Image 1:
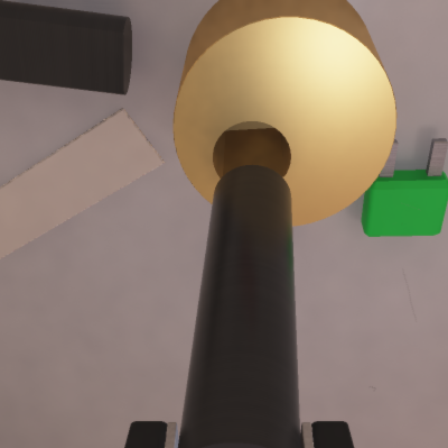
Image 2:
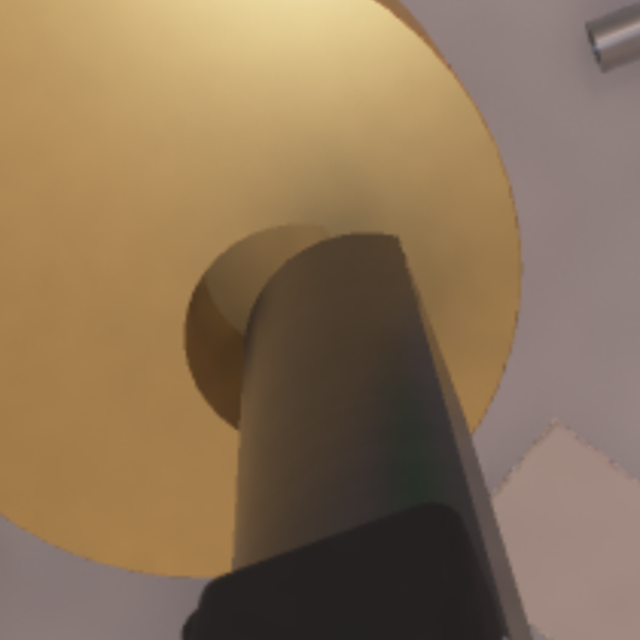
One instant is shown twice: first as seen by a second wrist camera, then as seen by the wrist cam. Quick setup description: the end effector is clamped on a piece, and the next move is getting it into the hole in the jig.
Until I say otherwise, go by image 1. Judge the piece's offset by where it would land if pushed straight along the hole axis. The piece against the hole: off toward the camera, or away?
away
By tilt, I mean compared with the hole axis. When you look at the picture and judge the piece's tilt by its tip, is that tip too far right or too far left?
The tip is too far right.
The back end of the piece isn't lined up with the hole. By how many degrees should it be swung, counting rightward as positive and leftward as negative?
+2°
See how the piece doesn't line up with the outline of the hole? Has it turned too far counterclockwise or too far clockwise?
clockwise
